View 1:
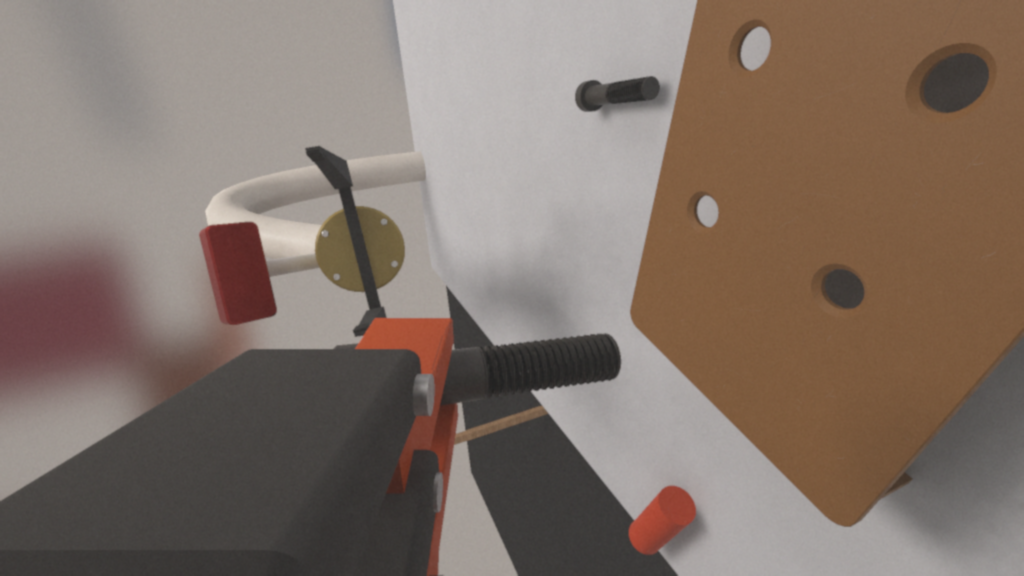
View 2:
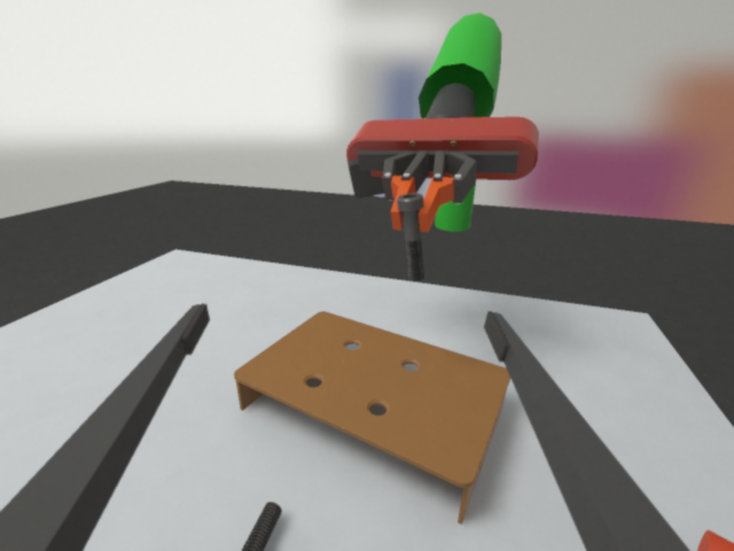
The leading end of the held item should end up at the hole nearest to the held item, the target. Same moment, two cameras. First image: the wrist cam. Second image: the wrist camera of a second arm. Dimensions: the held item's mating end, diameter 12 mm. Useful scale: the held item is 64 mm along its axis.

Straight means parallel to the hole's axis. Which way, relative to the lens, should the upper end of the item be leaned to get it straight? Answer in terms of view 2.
Away from the lens
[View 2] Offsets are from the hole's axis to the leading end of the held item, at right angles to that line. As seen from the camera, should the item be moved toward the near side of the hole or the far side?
far
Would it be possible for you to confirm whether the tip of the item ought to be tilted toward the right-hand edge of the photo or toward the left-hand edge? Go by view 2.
It ought to be tilted toward the left-hand edge.
